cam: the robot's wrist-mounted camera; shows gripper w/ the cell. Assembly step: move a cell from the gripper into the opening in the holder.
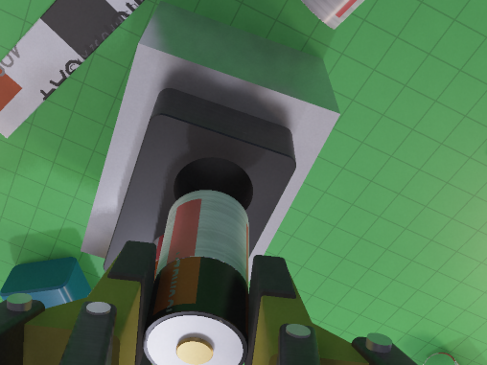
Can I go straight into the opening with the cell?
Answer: Yes. It's lined up and straight, so slide it straight in.

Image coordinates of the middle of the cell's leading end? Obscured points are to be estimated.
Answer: (208, 222)

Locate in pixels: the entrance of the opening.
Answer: (213, 191)

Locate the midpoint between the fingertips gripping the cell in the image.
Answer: (200, 294)

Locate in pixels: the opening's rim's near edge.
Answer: (216, 157)

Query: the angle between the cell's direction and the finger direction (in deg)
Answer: 21 degrees

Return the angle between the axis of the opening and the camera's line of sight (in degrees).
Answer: 35 degrees

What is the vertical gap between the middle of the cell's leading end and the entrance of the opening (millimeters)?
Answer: 17.8 mm

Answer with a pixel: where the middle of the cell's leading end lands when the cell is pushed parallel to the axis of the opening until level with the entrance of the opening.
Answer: (211, 191)
